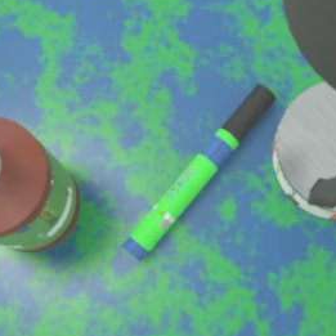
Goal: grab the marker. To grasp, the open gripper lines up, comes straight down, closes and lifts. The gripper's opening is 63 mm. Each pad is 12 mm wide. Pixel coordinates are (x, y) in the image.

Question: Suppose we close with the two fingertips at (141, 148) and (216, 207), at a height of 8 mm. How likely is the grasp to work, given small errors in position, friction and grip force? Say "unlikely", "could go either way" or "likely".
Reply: could go either way
